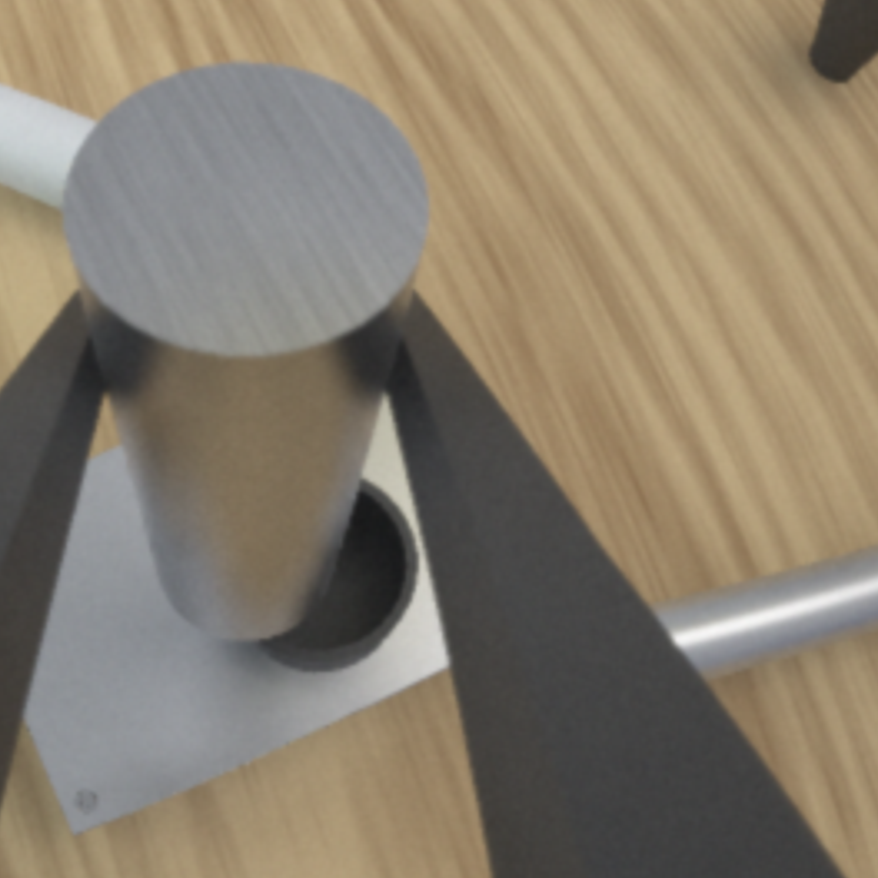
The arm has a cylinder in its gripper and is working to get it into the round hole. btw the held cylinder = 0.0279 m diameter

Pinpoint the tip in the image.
[244, 553]

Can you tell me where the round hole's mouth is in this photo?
[320, 563]

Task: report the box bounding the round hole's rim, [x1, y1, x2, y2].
[233, 480, 406, 649]

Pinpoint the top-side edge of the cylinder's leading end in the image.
[242, 470]

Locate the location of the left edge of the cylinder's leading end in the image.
[154, 553]

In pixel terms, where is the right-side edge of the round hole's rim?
[406, 559]

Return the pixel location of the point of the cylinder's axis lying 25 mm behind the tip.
[245, 497]

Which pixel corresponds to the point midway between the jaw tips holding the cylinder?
[245, 323]

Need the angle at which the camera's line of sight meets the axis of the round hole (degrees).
9 degrees

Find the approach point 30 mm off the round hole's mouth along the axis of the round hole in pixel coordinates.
[321, 529]

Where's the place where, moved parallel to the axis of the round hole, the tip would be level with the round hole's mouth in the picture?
[250, 568]

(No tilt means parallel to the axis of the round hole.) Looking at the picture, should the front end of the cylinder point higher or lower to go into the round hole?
higher

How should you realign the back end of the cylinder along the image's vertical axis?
Tilt it down

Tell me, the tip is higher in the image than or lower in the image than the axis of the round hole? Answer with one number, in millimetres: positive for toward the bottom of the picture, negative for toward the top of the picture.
0.3

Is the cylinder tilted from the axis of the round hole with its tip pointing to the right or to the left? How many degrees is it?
left, 4 degrees

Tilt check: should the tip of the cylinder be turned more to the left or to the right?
right
